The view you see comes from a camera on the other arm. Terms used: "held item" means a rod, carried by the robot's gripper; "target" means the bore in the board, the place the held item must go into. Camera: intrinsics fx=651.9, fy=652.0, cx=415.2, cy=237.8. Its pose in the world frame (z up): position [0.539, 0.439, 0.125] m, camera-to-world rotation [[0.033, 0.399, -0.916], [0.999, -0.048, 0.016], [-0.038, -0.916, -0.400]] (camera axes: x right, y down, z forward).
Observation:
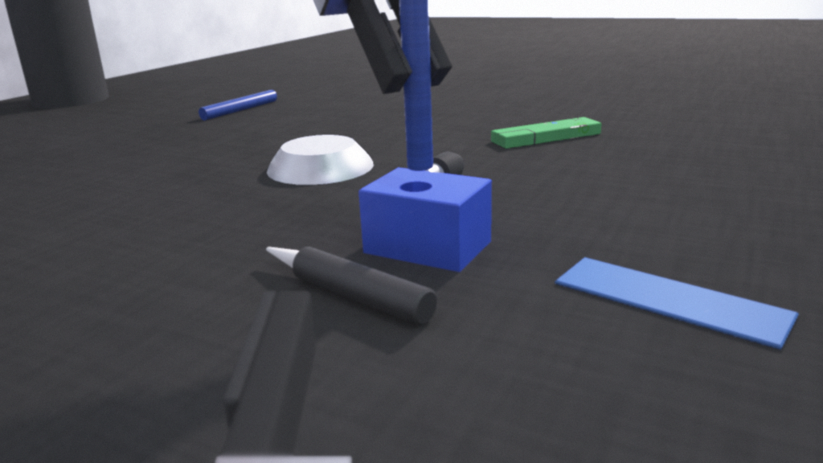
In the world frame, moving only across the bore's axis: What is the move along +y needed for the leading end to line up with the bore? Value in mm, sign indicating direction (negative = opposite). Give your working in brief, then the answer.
Move right ≈ -2.3 mm, along [0.02, 1.00, 0.00]
Move farther from the camera ≈ 5.1 mm, along [-1.00, 0.02, 0.00]
y: -2.3 × 1.0 + 5.1 × 0.02 = -2.2 mm
=> -2.2
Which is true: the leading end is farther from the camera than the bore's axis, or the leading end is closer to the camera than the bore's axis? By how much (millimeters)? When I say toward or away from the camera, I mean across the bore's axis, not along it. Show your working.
Leading end at (420, 166), bore at (415, 186)
Gap along the axis ≈ 10.6 mm
Pushed straight in, it lands at (421, 190)
Its miss has a component of 3.8 px closer to the camera
Scale that way ≈ 0.75 px/mm
Offset = 3.8 / 0.75 = 5.1 mm
=> Closer, 5.1 mm
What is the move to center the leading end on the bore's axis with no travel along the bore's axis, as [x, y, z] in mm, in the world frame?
[-5.2, -2.2, 0.0]
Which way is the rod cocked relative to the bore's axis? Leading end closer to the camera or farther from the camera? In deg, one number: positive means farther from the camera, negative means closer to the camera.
1
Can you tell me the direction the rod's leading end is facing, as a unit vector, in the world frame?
[-0.02, 0.00, -1.00]
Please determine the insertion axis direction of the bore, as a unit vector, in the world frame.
[0.00, 0.00, -1.00]
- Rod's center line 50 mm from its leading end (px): (415, 46)
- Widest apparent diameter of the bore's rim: 33 px
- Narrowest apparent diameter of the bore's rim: 11 px
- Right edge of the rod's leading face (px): (433, 166)
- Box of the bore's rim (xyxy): [399, 181, 432, 192]
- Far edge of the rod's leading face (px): (420, 162)
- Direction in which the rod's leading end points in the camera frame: [0.04, 0.91, 0.42]
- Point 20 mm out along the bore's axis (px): (414, 142)
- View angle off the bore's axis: 71 degrees
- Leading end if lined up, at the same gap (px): (414, 163)
